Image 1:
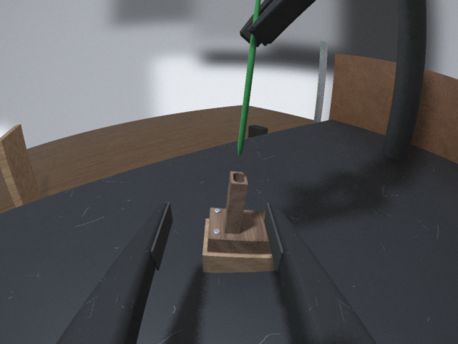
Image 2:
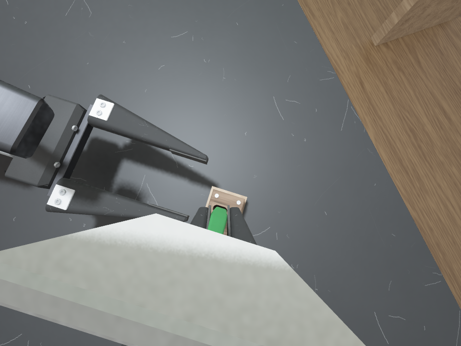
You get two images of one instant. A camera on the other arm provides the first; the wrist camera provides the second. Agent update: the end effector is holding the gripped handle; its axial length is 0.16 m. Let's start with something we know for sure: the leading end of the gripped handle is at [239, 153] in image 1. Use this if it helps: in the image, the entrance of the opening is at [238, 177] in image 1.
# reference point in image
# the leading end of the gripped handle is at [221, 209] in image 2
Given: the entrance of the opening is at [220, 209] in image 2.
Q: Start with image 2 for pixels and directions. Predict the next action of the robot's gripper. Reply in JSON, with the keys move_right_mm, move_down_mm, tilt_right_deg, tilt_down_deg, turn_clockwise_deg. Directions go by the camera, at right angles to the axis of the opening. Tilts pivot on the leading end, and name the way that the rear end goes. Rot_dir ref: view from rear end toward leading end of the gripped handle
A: {"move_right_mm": -1.0, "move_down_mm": 1.1, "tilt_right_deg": 0, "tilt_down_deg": 0, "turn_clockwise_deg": 0}
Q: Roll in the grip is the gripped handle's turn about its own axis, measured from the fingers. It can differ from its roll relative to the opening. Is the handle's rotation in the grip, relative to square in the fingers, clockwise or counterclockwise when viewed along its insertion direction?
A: Clockwise
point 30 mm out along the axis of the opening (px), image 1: [245, 128]
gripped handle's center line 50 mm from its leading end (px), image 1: [250, 64]
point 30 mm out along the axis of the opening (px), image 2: [219, 212]
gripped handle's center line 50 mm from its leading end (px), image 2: [219, 214]
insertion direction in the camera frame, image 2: [-0.03, 0.11, 0.99]
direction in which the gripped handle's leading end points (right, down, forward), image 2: [-0.03, 0.11, 0.99]
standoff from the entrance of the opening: 14.8 mm
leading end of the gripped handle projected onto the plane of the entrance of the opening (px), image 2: [221, 208]
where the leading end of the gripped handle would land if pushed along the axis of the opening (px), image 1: [236, 176]
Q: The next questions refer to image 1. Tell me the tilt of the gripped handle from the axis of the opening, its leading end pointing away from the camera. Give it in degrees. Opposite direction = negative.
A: 0
